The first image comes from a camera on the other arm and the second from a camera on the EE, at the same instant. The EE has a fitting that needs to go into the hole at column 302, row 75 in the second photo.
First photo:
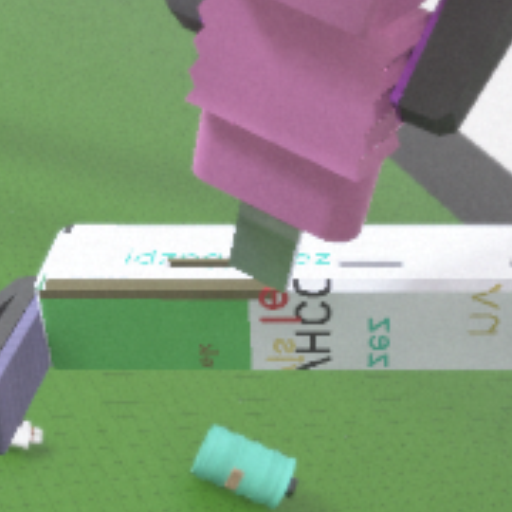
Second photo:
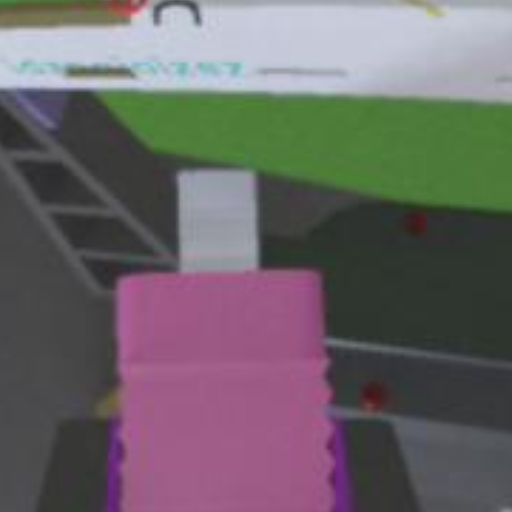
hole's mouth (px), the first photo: (371,262)
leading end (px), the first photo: (258,277)
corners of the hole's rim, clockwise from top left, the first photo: (340,258), (403,259), (404,266), (340,265)
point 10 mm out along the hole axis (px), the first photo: (373,206)
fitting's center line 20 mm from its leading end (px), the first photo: (285,158)
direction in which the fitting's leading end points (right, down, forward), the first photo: [-0.23, 0.75, 0.62]
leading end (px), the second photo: (215,172)
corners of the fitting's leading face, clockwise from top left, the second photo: (180,171), (252,169), (251,173), (180,175)
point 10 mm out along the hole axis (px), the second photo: (284,157)
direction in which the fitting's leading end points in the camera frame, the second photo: [-0.03, -0.99, 0.15]
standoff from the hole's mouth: 6.7 mm
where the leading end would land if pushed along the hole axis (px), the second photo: (227,123)
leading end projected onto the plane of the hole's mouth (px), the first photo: (260,316)

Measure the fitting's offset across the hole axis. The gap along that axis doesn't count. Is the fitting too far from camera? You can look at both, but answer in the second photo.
Yes

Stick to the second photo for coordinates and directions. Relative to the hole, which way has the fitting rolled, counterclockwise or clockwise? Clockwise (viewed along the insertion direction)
clockwise

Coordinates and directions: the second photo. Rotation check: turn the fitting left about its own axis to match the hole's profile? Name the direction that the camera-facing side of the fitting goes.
yes

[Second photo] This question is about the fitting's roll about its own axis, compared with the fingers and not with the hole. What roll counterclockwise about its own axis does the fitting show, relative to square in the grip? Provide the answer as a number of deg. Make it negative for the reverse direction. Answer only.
0

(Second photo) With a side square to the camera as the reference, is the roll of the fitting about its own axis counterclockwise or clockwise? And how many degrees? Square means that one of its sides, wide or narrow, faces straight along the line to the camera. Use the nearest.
1 degree clockwise
